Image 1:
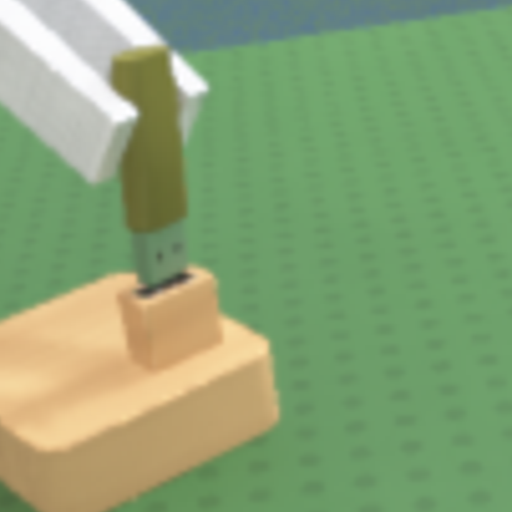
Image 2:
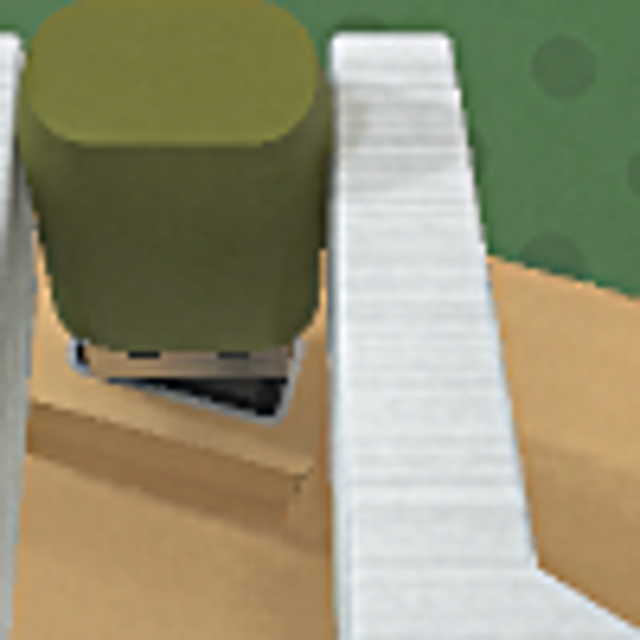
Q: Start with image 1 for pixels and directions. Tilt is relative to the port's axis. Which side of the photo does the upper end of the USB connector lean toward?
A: The right.

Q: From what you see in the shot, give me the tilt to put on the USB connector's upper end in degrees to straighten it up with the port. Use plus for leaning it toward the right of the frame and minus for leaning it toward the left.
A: -4°

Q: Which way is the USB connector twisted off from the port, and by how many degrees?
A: Counterclockwise, 15°

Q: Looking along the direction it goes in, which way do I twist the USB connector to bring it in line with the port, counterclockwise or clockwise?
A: Twist it 15° clockwise.

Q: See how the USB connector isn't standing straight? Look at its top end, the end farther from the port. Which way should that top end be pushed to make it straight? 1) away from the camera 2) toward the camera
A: 2

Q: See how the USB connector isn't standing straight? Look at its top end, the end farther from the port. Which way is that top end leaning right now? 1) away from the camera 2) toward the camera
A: 1
